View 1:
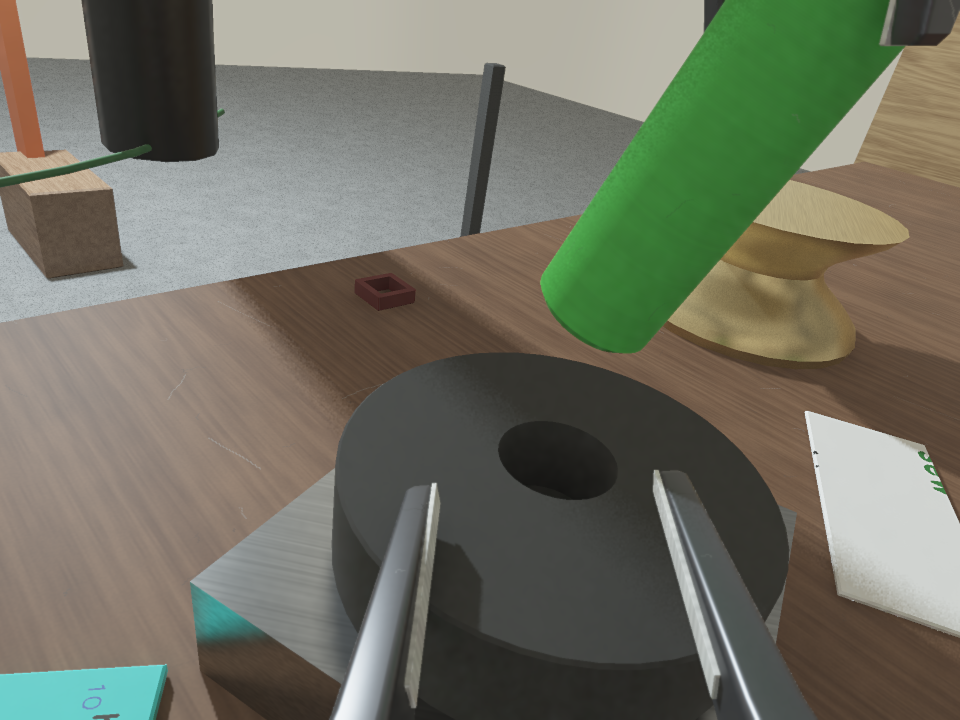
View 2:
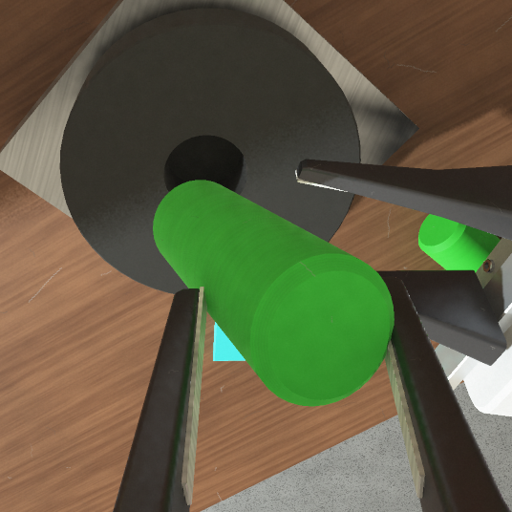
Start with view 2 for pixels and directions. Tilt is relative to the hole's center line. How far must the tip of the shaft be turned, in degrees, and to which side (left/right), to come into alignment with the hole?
14 degrees, right
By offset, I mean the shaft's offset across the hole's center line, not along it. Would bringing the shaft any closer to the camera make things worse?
Yes
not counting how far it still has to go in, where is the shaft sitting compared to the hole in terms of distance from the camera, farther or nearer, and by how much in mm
nearer, 0.9 mm
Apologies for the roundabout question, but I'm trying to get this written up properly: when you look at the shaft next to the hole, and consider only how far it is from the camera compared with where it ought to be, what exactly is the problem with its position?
It's too close to the camera
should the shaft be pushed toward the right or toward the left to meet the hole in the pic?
toward the right
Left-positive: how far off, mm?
3.9 mm
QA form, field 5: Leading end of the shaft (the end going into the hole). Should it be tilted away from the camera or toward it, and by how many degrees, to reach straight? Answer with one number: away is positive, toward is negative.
-15°
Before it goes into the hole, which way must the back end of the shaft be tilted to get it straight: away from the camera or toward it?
The back end must be tilted 15° away from the camera.
